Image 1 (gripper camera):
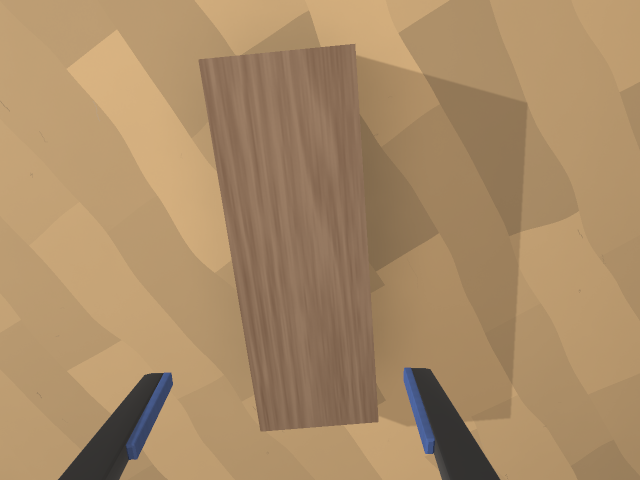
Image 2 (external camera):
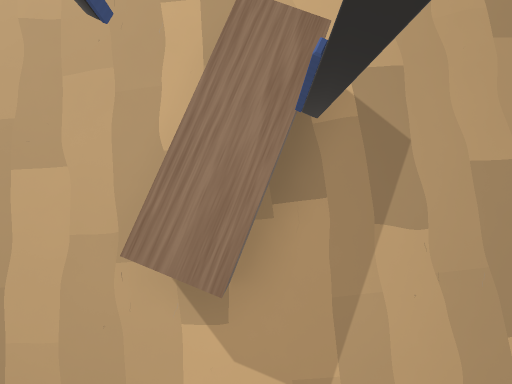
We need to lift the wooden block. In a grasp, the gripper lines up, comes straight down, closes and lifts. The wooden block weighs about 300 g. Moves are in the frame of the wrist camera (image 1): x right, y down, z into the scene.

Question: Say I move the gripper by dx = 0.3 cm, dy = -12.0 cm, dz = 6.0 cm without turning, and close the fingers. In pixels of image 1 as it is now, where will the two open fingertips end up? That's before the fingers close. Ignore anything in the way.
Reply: [226, 53] and [384, 51]

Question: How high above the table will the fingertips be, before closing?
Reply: 2.5 cm

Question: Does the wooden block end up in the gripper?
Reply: No

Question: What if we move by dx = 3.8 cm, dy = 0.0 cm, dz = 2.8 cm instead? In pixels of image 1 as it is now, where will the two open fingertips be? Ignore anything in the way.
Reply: [306, 353] and [495, 349]
